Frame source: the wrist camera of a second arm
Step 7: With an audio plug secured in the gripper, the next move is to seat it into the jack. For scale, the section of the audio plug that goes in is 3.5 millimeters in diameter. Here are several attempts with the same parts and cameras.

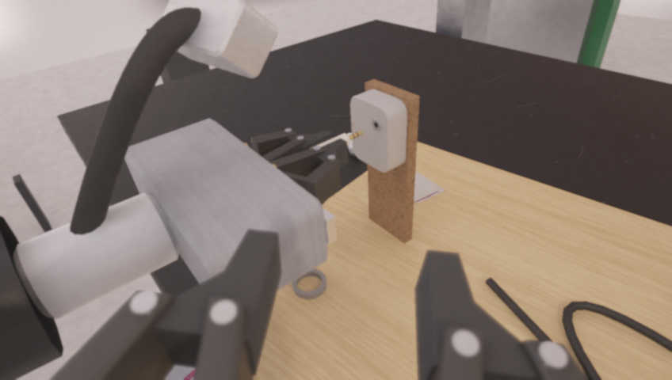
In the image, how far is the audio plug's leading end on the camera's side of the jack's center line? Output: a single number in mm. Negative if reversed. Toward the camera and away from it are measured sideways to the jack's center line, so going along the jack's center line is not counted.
-6.7
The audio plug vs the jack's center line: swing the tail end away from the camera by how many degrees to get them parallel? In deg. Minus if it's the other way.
0
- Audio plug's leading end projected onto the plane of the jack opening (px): (371, 128)
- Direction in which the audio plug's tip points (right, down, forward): [0.79, -0.41, 0.46]
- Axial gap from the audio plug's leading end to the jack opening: 9.3 mm

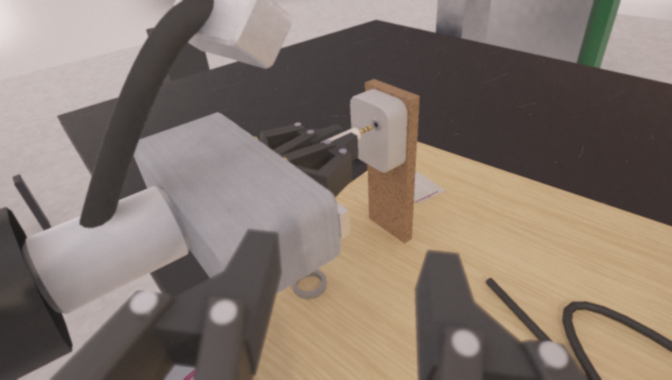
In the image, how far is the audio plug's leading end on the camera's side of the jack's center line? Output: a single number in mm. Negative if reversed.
0.0
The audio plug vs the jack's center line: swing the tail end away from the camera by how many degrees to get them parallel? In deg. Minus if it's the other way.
0
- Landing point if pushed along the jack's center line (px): (376, 124)
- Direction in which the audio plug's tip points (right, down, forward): [0.79, -0.40, 0.46]
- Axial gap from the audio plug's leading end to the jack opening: 4.2 mm

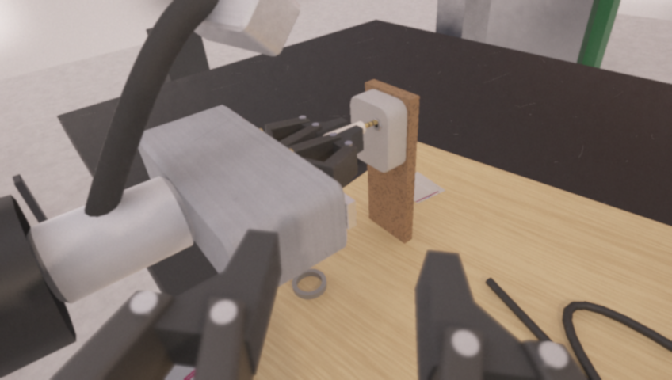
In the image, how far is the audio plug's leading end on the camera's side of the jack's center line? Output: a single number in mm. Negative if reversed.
+2.5
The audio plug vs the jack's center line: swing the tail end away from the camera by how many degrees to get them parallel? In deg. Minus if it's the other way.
+1
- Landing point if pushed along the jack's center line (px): (376, 121)
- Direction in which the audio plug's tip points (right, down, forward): [0.79, -0.36, 0.49]
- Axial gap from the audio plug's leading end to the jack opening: 0.2 mm

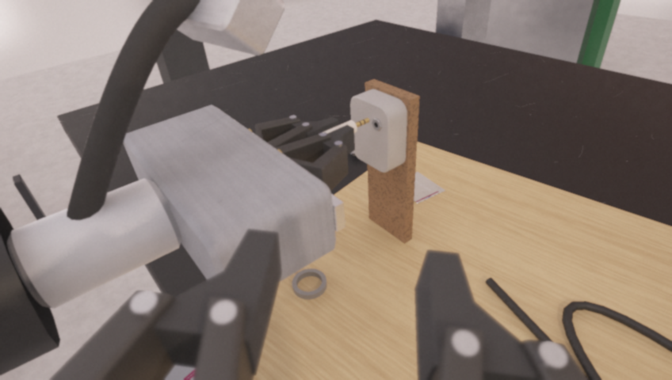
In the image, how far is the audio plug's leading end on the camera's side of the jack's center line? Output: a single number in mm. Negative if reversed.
+3.7
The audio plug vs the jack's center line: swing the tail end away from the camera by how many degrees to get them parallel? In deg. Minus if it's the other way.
0
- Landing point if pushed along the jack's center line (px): (376, 116)
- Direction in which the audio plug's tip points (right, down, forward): [0.79, -0.40, 0.46]
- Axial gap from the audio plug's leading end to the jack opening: 7.0 mm

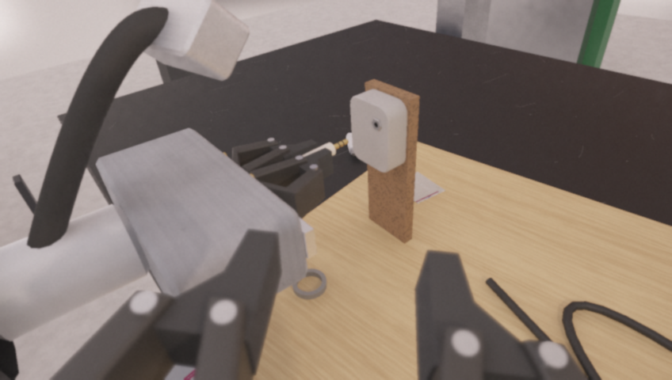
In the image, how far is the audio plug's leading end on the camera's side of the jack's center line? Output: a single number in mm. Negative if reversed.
-1.3
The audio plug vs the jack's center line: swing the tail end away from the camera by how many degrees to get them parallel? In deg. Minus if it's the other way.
0
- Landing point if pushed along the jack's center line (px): (376, 127)
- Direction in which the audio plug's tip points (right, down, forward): [0.78, -0.43, 0.46]
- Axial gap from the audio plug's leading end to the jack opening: 26.2 mm

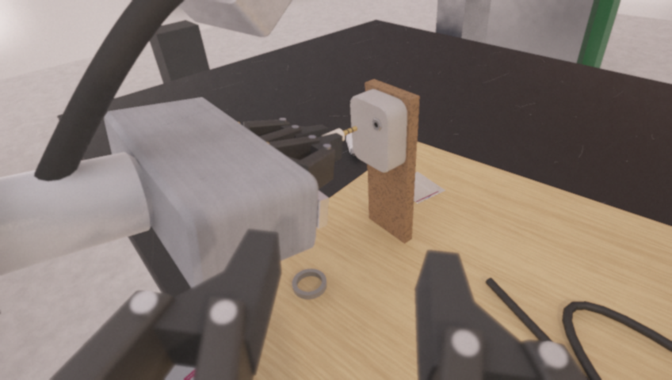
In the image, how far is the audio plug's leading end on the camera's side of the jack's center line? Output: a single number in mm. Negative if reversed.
-0.9
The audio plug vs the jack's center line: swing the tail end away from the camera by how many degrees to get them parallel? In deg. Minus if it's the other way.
+1
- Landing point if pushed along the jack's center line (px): (373, 120)
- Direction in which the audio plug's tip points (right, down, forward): [0.79, -0.40, 0.47]
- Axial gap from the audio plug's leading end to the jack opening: 15.6 mm

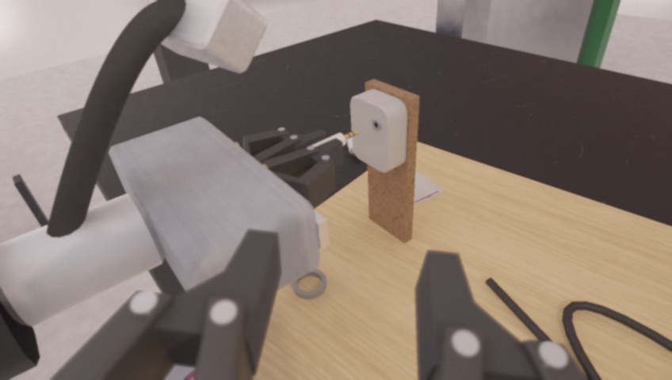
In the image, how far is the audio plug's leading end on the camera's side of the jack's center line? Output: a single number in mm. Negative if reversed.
+1.0
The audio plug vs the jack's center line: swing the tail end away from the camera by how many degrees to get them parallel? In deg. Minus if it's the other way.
0
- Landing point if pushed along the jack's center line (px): (376, 123)
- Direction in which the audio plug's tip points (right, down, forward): [0.78, -0.41, 0.46]
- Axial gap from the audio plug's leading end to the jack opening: 17.3 mm

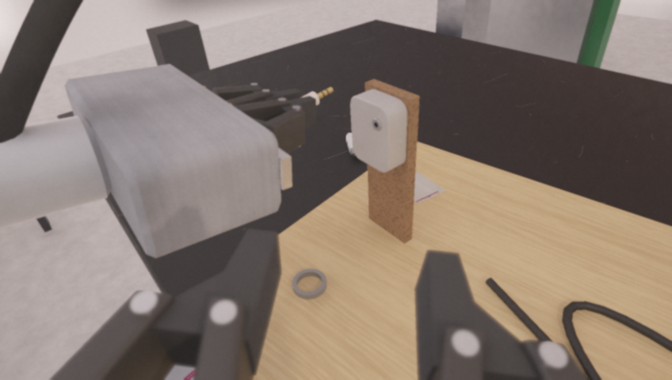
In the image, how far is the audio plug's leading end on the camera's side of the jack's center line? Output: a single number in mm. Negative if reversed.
+4.0
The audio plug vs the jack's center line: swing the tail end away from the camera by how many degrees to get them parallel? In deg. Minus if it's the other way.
-3
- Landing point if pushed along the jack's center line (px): (361, 78)
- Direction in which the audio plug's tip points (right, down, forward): [0.77, -0.50, 0.39]
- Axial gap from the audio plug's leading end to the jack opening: 25.8 mm
